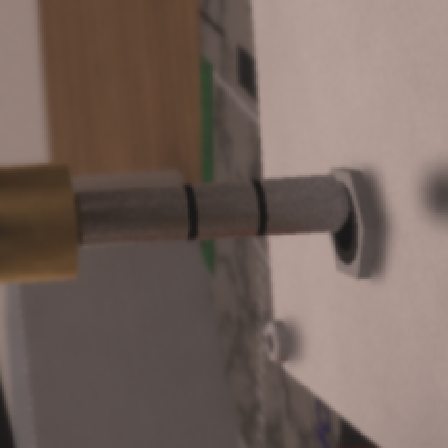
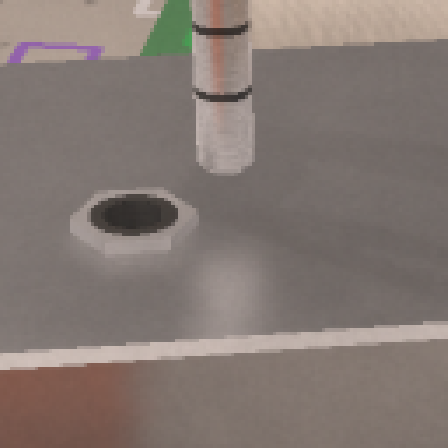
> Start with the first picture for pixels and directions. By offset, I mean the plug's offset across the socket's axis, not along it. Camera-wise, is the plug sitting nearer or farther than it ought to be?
nearer
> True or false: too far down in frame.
False
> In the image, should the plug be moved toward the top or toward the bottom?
Bottom
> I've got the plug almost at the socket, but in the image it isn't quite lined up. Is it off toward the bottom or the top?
top
